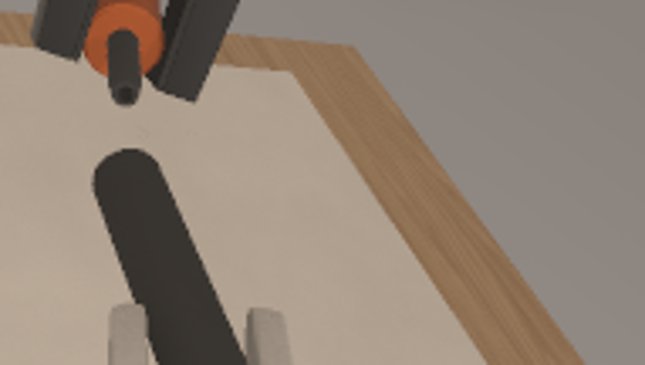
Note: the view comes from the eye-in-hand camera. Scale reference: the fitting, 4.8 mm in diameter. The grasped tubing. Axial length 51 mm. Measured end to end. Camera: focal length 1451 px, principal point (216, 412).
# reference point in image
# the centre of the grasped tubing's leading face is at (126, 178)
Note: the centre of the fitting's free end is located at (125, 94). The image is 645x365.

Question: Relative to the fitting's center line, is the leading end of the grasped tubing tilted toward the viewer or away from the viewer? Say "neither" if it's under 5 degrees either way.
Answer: neither
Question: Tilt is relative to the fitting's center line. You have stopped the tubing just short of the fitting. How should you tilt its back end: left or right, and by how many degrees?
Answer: Left, 10°
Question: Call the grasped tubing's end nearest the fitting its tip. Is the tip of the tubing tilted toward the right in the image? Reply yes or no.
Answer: no
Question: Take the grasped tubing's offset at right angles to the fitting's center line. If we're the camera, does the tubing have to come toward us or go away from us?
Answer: toward us
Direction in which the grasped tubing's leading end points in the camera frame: [-0.25, -0.62, 0.74]
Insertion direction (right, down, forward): [-0.07, -0.64, 0.77]
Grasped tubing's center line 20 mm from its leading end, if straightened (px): (130, 265)
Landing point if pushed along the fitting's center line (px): (123, 114)
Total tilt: 10 degrees
